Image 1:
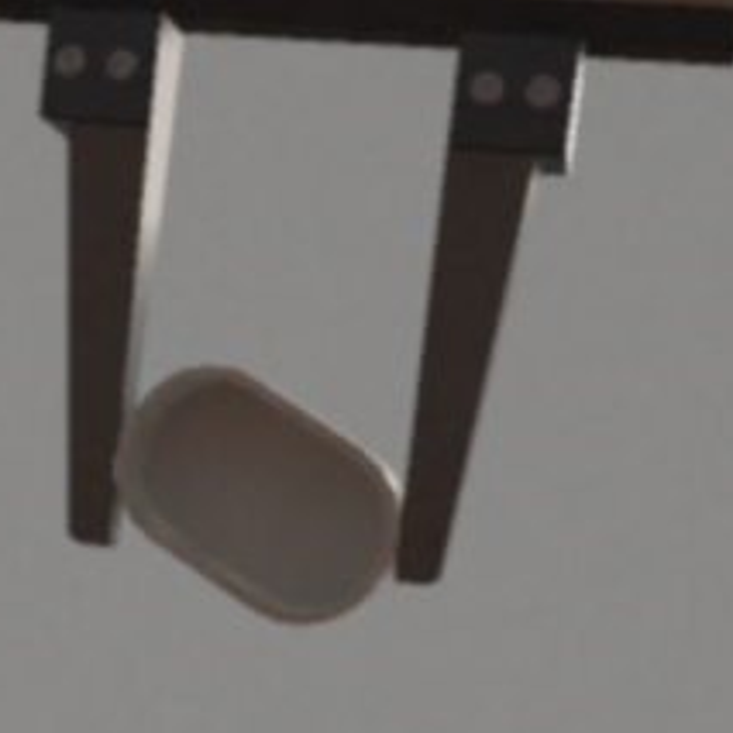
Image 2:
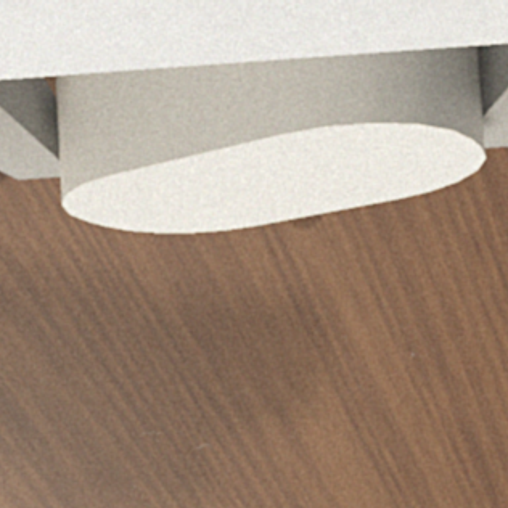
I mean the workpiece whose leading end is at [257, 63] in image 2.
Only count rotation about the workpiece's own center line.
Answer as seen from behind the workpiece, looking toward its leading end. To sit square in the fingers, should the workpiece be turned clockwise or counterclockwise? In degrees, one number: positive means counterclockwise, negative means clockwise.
-27
